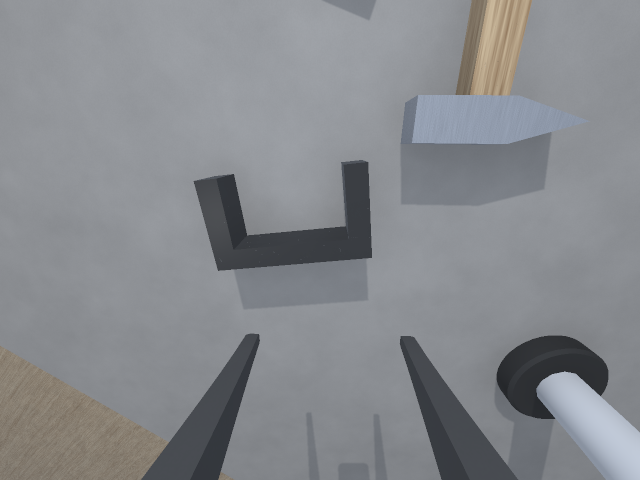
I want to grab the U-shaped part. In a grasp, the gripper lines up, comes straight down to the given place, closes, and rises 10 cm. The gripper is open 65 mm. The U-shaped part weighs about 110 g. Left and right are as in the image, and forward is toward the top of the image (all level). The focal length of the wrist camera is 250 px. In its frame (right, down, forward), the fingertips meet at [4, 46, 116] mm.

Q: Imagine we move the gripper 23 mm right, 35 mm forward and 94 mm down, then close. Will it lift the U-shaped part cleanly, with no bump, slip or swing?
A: Yes.
